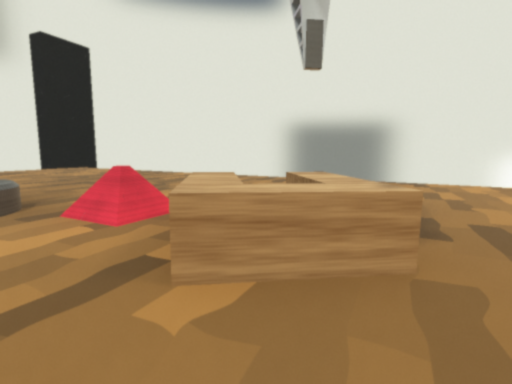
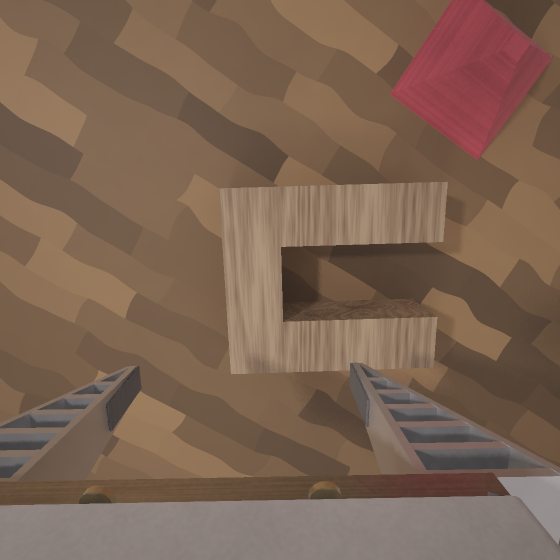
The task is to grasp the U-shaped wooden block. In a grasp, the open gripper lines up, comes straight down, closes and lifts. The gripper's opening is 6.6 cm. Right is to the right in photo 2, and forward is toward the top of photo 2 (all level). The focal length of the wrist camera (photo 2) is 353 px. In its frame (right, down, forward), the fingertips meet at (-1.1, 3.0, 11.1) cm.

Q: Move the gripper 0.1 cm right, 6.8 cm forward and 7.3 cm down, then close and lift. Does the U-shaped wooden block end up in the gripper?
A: No.

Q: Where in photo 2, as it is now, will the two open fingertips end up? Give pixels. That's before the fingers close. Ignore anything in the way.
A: (187, 170) and (327, 168)

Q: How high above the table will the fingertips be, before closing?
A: 0.9 cm

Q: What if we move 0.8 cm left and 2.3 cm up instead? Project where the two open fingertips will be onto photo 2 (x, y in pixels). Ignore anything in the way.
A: (77, 421) and (338, 417)
